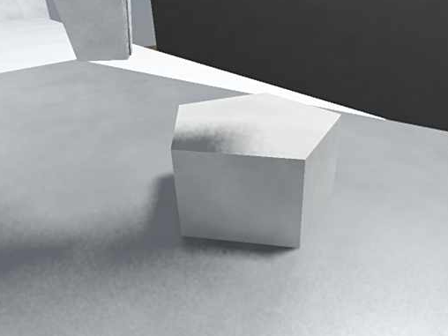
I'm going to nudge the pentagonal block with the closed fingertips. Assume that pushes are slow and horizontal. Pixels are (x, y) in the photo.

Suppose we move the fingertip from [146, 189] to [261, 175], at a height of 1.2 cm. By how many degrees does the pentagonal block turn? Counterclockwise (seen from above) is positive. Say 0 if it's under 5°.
0

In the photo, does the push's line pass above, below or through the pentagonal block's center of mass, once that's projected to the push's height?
Through it

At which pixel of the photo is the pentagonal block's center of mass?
[253, 159]

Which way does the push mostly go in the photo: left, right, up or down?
right
